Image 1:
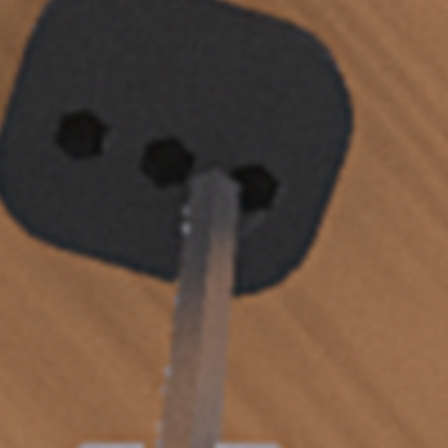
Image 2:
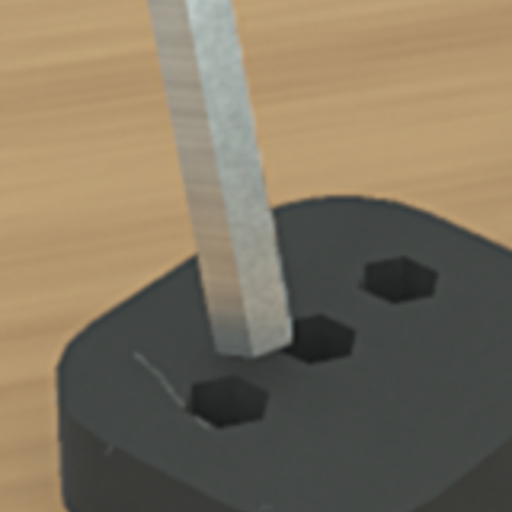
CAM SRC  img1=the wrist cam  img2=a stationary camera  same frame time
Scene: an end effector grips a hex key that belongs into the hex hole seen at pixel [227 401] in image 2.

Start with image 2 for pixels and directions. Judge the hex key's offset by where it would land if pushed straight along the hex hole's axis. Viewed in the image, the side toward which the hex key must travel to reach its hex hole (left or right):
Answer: Left
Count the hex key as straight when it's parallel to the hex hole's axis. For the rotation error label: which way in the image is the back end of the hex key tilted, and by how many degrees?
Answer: Left, 10°
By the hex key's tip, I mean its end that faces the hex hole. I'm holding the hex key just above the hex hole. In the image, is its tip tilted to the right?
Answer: Yes
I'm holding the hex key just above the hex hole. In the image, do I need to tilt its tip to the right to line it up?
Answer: No
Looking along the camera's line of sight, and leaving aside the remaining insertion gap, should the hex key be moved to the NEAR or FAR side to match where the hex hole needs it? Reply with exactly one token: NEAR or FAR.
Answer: NEAR
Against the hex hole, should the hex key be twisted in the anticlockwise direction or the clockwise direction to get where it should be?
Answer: clockwise
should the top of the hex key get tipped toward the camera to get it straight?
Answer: yes
